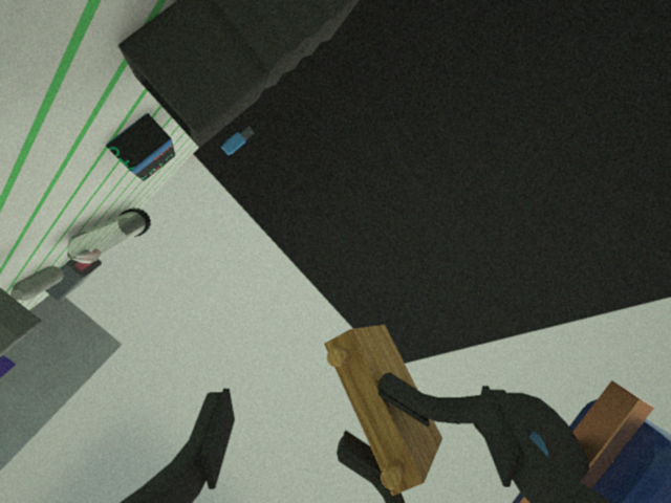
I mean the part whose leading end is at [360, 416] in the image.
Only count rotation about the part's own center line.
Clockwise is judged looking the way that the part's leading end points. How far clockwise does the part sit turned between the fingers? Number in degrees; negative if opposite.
-27

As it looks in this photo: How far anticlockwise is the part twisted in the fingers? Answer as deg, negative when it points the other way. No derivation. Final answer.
-27
